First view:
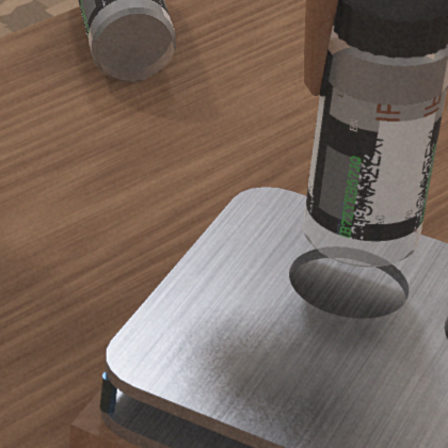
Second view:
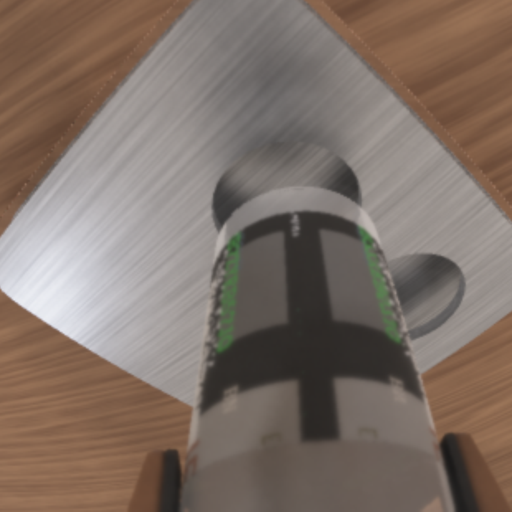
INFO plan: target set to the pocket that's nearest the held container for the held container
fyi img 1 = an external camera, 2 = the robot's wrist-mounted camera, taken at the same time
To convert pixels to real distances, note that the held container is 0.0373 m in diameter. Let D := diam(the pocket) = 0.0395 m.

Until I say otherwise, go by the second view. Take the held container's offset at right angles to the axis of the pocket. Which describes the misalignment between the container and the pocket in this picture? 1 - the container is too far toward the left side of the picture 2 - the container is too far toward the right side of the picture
2
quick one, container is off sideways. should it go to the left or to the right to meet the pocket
to the left
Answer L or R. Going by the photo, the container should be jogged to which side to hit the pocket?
L
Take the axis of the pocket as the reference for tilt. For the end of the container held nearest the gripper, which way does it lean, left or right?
left
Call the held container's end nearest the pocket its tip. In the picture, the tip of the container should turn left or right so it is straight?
left
